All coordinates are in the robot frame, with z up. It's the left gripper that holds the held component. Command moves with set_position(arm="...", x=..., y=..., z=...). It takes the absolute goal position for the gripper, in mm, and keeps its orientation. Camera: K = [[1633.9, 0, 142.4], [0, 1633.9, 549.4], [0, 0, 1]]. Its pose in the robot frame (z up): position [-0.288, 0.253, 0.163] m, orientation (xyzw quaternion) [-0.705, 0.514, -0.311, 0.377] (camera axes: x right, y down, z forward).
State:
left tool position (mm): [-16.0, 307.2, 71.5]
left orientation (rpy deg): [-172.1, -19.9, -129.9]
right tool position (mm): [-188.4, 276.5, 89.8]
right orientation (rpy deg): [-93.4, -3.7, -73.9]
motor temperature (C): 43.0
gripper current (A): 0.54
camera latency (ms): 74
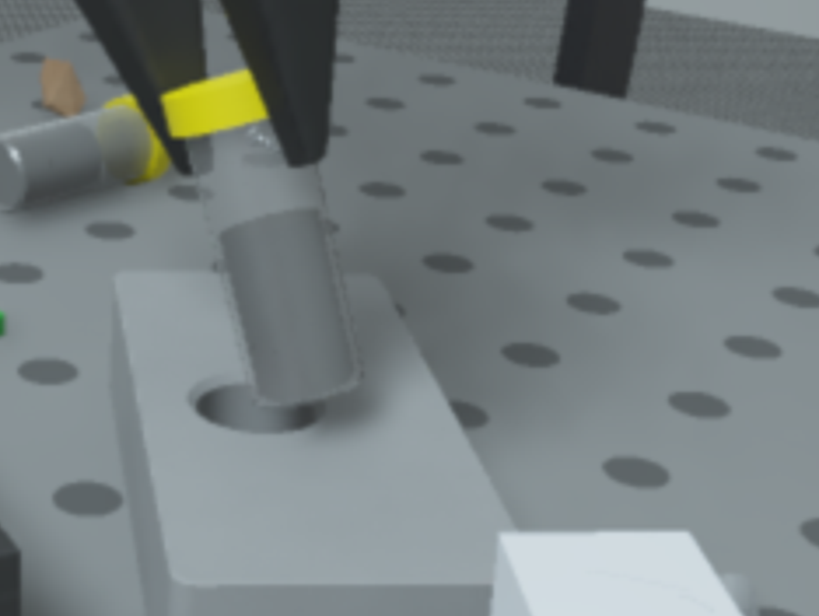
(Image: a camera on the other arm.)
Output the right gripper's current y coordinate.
276.5 mm
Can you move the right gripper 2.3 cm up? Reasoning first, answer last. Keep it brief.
Now at [-188.4, 276.5, 89.8]
Move by [0.0, 0.0, 23.0]
x: -188.4 + 0.0 = -188.4
y: 276.5 + 0.0 = 276.5
z: 89.8 + 23.0 = 112.8
Answer: set_position(arm="right", x=-188.4, y=276.5, z=112.8)
